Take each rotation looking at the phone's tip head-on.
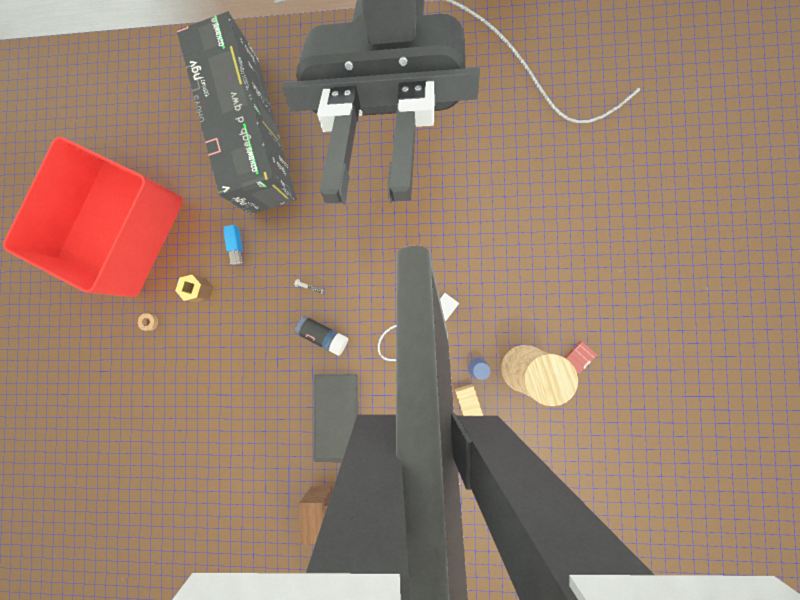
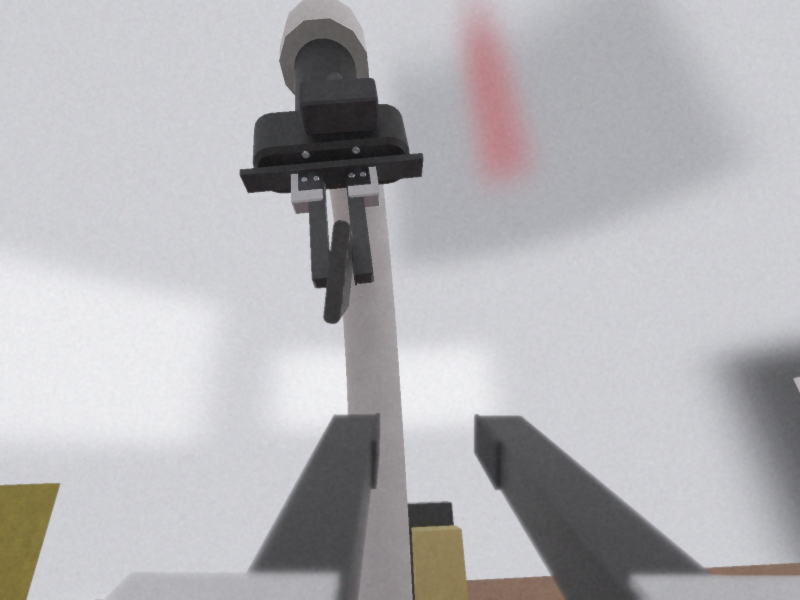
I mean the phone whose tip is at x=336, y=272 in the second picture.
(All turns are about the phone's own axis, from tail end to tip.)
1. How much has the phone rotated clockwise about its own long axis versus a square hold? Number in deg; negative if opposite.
+13
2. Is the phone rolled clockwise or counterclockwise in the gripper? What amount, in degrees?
clockwise, 13 degrees
